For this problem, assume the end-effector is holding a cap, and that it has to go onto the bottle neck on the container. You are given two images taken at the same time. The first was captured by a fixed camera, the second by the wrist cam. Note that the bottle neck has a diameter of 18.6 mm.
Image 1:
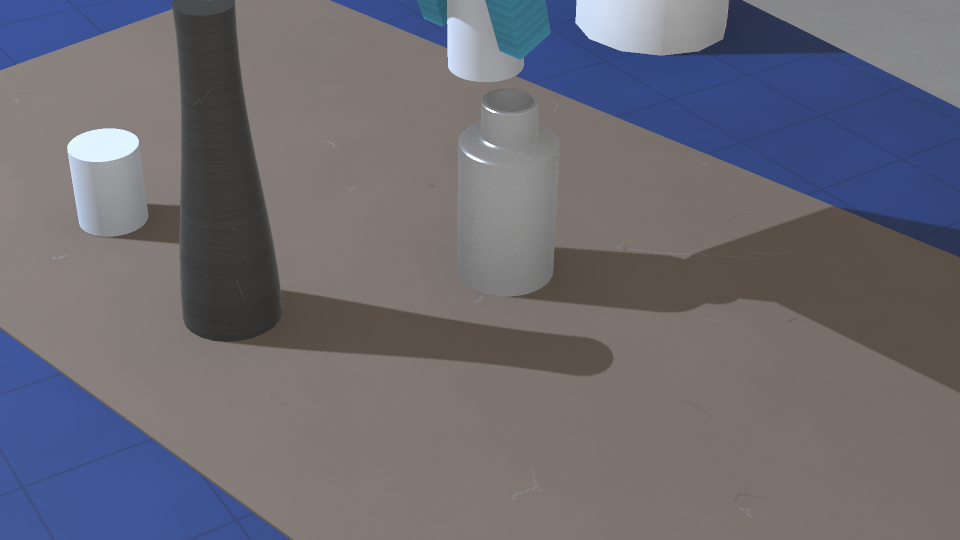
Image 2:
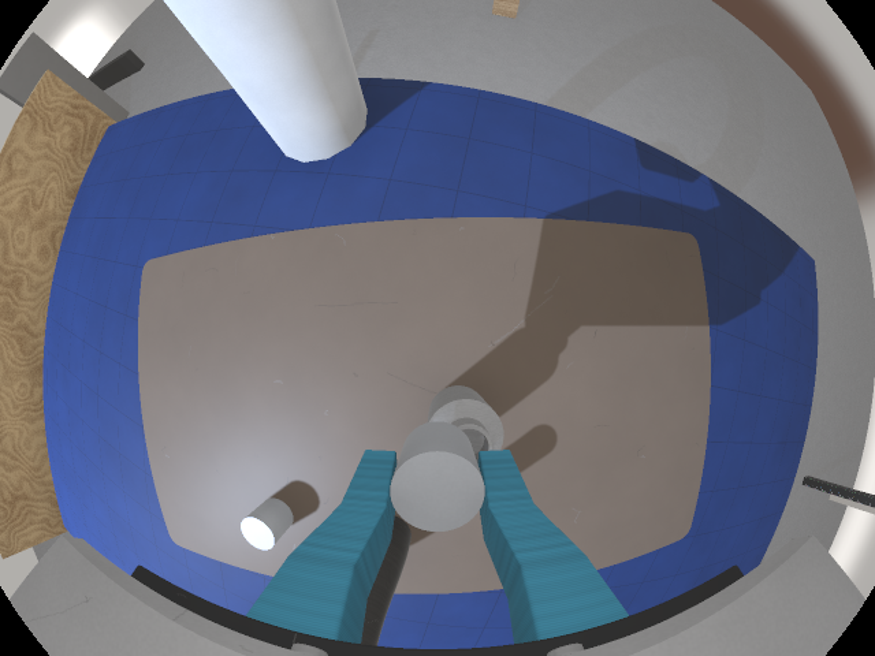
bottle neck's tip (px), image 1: (510, 100)
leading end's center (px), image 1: (485, 65)
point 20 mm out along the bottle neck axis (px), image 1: (512, 42)
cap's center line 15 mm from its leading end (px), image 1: (485, 22)
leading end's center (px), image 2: (437, 454)
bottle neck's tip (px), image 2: (468, 448)
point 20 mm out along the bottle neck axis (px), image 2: (474, 467)
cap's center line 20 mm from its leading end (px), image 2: (437, 478)
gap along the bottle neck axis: 8 mm
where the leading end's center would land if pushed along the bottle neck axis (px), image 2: (437, 447)
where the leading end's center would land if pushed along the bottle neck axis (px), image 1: (485, 88)
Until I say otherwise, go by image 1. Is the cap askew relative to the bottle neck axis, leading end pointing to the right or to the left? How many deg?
1° right
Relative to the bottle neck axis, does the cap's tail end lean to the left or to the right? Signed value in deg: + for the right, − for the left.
-1
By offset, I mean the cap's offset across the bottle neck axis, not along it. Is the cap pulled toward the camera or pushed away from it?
pushed
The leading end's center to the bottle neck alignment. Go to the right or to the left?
right
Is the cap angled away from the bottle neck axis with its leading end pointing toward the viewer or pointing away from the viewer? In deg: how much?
1° away
